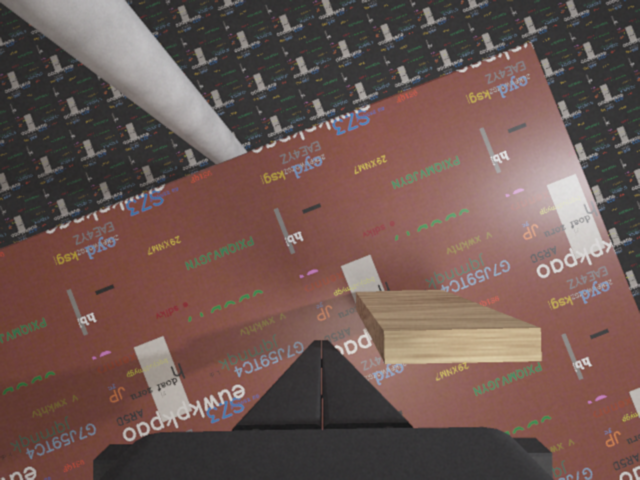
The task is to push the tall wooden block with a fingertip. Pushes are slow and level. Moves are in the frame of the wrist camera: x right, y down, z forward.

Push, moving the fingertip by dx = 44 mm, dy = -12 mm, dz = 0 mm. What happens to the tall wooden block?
It slides along with almost no turn.
